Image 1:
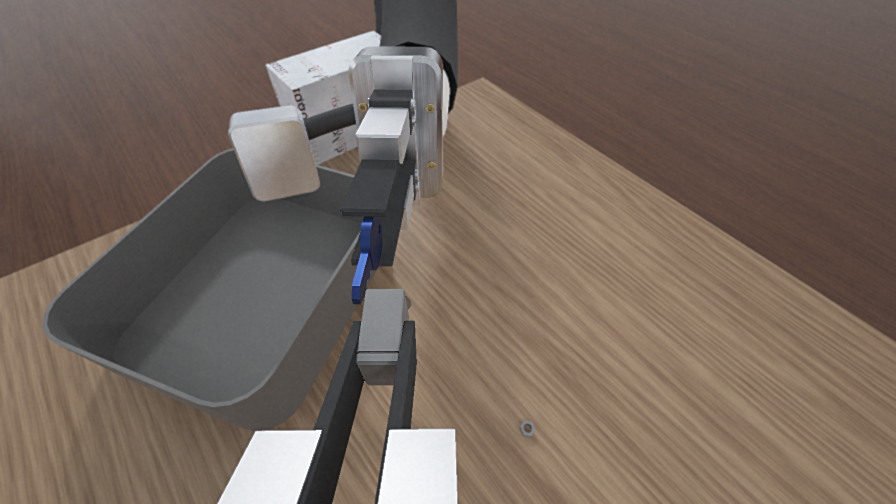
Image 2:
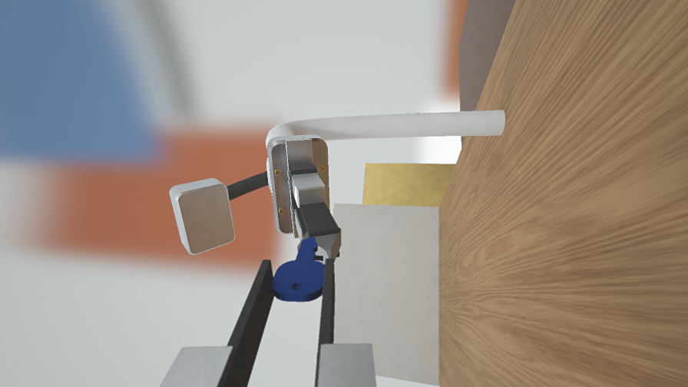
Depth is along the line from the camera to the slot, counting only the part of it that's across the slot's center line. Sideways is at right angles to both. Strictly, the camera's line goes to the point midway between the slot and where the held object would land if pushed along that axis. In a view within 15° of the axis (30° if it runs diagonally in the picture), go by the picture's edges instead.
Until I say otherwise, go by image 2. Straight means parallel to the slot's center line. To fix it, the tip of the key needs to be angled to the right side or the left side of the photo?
It needs to be angled to the right side.
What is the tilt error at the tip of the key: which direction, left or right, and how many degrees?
Left, 8°
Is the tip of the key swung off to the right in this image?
No.
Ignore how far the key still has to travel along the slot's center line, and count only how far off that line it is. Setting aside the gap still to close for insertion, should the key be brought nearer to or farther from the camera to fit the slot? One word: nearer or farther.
farther
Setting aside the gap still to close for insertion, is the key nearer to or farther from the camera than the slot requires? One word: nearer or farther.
nearer
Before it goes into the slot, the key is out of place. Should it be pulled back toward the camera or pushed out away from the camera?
Pushed out
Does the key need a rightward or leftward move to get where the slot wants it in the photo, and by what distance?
Rightward, 5.4 mm
